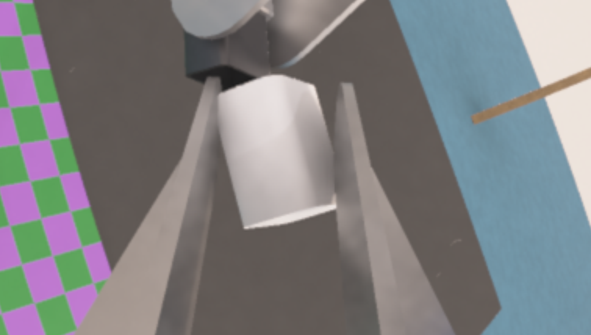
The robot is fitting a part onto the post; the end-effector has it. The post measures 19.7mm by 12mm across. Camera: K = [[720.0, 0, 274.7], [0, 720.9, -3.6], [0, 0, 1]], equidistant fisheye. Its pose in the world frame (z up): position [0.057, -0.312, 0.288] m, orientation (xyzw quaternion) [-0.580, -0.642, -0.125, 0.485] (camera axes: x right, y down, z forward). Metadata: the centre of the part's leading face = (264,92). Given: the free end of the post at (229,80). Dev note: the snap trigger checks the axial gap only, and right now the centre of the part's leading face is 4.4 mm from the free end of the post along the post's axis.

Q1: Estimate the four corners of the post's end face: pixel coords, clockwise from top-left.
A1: (181,75), (226,62), (273,84), (231,95)
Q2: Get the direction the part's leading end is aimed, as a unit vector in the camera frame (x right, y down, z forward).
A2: [-0.26, -0.90, 0.36]
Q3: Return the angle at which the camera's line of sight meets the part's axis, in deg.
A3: 76°
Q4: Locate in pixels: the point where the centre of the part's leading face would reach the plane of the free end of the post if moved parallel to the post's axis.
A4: (263,74)
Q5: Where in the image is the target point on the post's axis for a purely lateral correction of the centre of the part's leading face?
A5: (230,98)
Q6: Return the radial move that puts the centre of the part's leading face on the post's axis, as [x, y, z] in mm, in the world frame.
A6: [-0.7, -2.9, -7.5]
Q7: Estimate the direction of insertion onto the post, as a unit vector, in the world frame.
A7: [-1.00, 0.00, 0.09]
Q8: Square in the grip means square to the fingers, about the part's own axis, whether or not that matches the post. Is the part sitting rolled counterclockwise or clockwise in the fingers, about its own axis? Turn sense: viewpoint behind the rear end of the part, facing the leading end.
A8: counterclockwise
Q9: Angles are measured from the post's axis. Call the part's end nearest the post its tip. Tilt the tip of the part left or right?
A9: Right
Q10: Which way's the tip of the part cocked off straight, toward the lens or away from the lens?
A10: Toward
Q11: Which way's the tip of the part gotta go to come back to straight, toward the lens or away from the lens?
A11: Away
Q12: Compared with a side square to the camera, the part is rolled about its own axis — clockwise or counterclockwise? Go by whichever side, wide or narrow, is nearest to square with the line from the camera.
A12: counterclockwise
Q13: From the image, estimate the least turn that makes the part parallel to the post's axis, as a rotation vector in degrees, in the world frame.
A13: [-1, 6, -10]
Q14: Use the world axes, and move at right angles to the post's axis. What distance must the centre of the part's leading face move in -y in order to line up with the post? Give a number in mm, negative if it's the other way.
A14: 2.9
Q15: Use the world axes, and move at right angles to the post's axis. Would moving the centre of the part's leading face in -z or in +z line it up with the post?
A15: -z
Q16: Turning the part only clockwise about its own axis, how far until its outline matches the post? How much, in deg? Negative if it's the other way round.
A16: -4
